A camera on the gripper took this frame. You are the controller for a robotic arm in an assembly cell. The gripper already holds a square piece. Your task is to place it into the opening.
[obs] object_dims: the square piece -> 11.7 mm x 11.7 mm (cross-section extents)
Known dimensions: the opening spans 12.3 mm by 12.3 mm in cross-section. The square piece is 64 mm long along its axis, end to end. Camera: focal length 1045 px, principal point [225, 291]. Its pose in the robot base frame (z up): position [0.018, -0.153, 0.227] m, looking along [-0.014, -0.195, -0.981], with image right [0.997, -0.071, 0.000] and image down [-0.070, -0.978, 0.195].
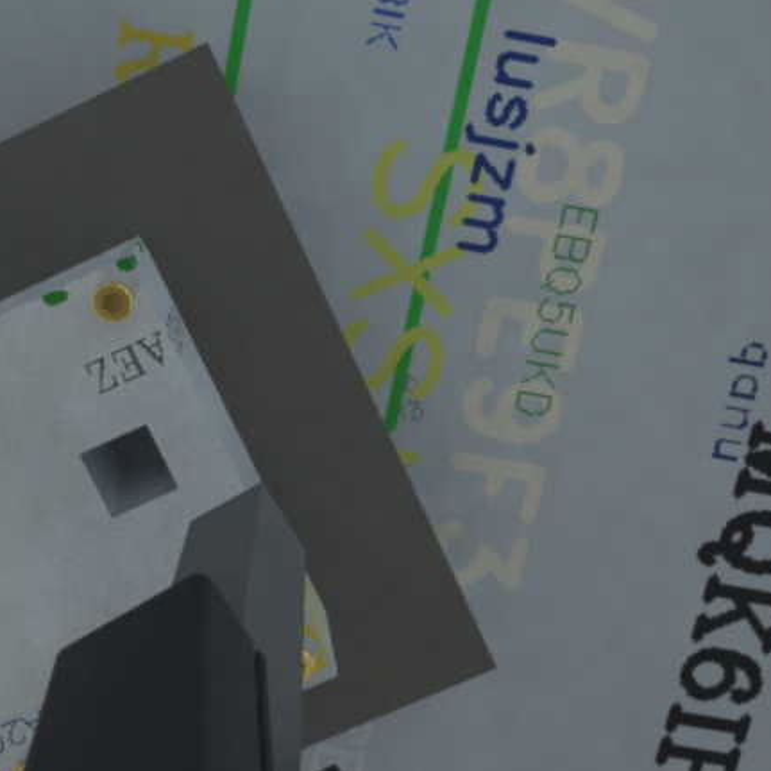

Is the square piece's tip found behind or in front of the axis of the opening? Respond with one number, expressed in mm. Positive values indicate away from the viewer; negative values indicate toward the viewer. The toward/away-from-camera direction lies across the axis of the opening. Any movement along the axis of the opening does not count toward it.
-2.8
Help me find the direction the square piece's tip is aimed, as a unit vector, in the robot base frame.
[0.08, -0.02, -1.00]
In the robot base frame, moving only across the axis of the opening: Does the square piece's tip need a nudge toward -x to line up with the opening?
yes
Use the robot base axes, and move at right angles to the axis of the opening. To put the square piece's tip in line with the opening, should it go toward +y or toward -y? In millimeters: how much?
+y, 0.5 mm
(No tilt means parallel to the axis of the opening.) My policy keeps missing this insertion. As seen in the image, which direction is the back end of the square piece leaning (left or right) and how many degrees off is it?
Left, 4.9 degrees
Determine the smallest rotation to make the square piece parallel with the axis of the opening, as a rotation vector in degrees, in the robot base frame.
[1, 5, 0]
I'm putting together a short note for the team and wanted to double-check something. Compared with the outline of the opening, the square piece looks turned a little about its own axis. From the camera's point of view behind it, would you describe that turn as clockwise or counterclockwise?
Counterclockwise
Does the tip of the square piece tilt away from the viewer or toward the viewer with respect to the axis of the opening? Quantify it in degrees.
away, 0.2°
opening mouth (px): [129, 471]
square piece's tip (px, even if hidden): [248, 534]
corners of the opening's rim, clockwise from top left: [78, 454], [146, 424], [178, 488], [112, 518]
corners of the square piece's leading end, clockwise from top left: [197, 520], [260, 485], [299, 547], [235, 581]
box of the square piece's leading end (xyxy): [197, 485, 299, 581]
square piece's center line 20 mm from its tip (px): [237, 601]
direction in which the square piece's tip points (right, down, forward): [0.08, -0.18, 0.98]
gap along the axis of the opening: 26.3 mm
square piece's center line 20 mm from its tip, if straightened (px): [251, 603]
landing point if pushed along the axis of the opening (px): [244, 466]
